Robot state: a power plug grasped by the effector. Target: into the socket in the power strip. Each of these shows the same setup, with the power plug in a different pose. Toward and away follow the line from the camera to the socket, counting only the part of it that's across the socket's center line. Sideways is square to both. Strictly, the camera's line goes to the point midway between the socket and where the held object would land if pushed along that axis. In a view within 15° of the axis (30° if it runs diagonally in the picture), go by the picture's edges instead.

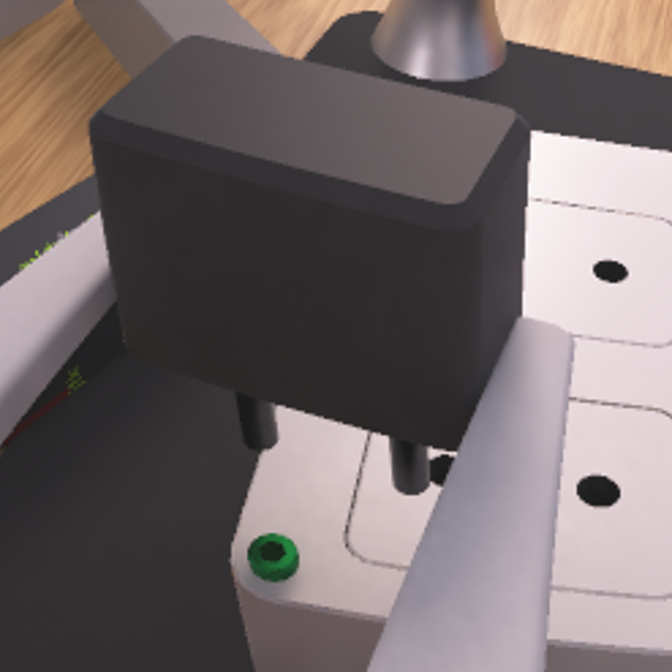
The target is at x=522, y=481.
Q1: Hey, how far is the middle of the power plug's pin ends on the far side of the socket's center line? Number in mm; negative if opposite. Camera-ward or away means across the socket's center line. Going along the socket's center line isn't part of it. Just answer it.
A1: -6
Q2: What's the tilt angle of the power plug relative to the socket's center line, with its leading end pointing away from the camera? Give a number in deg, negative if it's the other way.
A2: -1
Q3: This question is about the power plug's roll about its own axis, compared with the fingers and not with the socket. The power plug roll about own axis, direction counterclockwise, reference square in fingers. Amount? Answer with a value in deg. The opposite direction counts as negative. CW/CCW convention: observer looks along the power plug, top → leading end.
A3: 0
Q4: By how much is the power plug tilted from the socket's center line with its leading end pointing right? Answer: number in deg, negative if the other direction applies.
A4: 2
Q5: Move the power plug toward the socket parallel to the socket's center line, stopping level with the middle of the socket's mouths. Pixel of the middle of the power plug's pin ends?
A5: x=338, y=507

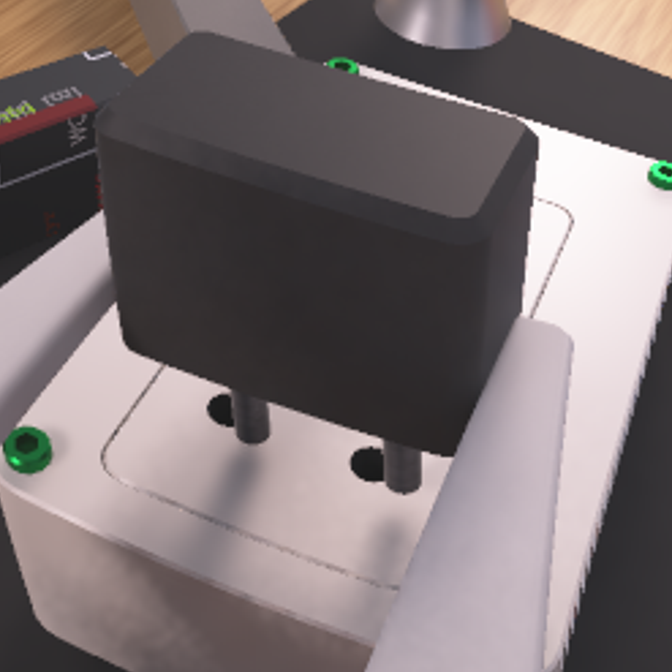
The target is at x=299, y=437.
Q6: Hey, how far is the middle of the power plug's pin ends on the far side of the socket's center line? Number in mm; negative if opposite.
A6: -5
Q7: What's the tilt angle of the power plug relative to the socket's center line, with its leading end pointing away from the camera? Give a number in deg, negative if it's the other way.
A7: -1
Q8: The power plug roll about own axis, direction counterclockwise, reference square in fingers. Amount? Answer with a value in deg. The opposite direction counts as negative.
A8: 0
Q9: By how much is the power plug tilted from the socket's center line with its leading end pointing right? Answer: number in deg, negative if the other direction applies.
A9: 3
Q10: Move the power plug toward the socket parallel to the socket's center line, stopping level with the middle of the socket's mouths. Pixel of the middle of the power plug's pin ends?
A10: x=326, y=471

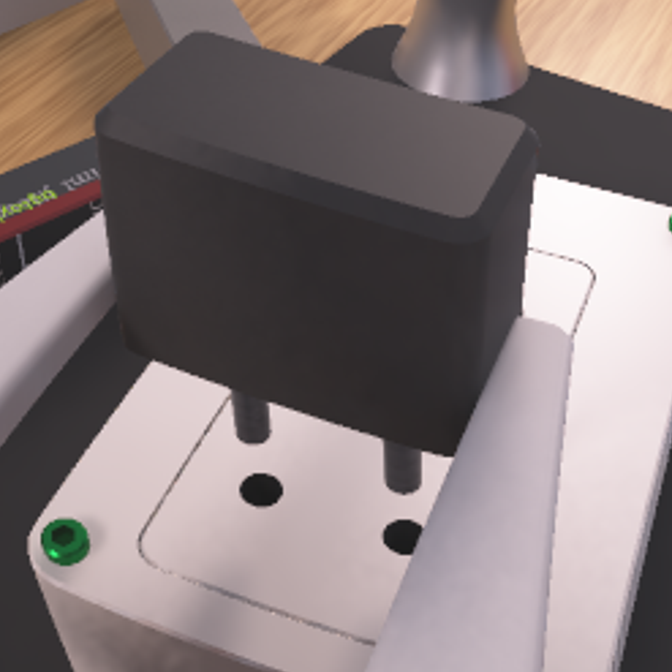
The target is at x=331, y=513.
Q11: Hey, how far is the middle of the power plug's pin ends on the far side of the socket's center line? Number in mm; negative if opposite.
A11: 0
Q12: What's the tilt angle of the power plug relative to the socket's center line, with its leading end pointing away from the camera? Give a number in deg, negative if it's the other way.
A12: 0
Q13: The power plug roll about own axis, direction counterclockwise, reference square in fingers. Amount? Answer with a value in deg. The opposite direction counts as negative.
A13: 0
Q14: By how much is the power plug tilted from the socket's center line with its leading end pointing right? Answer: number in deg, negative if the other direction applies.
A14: 0
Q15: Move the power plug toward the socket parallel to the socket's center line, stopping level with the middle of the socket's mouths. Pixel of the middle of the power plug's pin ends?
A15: x=331, y=513

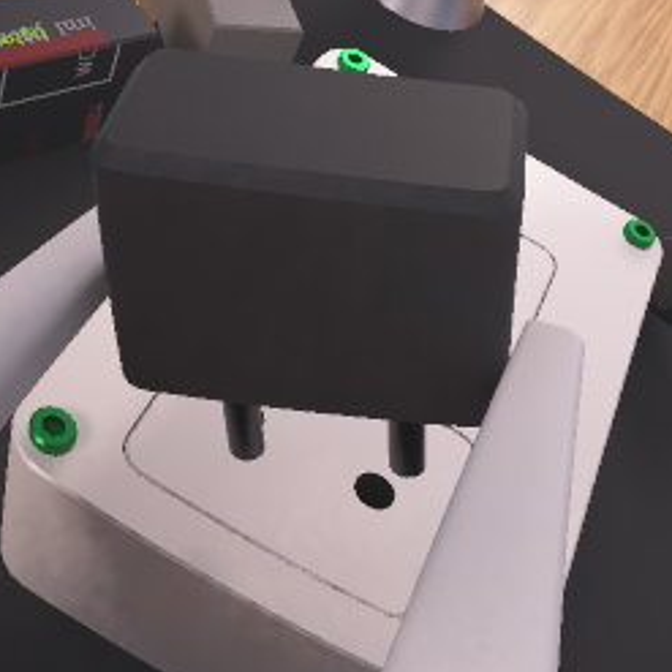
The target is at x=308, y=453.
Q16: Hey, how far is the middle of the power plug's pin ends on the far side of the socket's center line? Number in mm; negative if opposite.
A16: -8
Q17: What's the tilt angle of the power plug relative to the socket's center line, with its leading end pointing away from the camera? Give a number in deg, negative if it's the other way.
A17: -1
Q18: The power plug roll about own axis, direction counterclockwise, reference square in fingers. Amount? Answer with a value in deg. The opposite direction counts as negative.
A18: 16
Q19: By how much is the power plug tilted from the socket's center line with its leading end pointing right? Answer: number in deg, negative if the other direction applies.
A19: 20
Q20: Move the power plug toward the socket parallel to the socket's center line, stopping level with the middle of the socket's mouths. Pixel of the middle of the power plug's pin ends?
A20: x=302, y=510

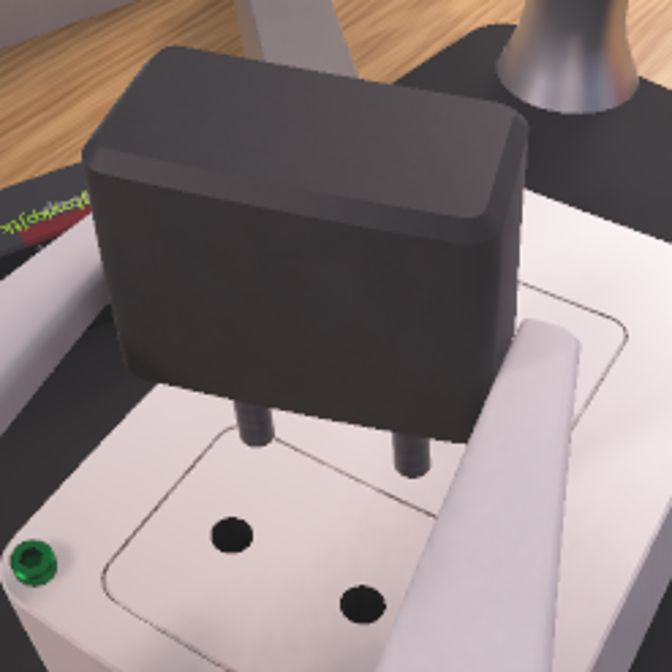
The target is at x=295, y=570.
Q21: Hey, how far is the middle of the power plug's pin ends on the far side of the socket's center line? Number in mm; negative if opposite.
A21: 6
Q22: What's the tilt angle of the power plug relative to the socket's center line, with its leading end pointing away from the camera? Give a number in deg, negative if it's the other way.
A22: 0
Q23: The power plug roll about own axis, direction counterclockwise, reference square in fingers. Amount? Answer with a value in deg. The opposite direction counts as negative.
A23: 8
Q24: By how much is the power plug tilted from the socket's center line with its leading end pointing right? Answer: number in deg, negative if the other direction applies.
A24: 0
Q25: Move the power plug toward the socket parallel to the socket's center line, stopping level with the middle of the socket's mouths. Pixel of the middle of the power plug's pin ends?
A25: x=343, y=521

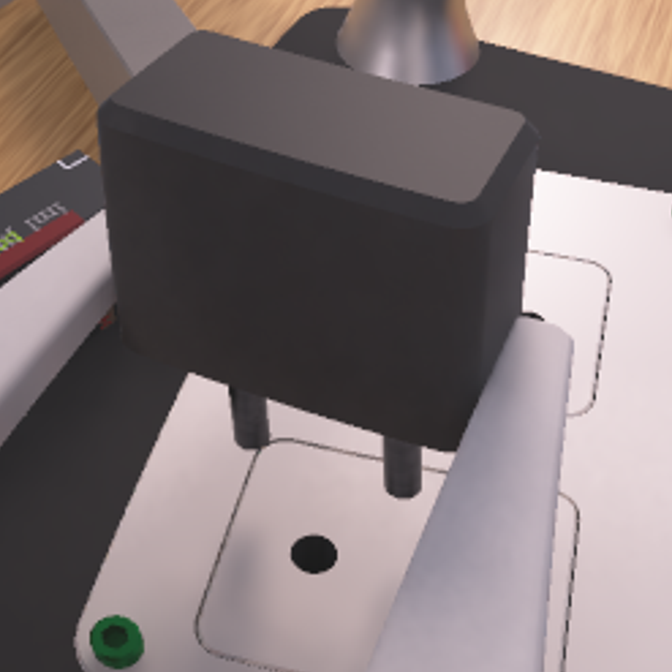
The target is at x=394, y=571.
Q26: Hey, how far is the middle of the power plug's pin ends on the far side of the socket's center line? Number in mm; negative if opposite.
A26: 10
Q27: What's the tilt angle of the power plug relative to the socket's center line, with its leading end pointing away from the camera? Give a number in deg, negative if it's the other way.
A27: -5
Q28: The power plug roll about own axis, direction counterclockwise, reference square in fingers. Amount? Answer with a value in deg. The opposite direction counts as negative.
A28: 0
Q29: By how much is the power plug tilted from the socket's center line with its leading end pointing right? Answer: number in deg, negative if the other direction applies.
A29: -1
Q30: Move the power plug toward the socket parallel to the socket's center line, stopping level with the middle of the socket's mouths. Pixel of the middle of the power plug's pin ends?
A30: x=330, y=502
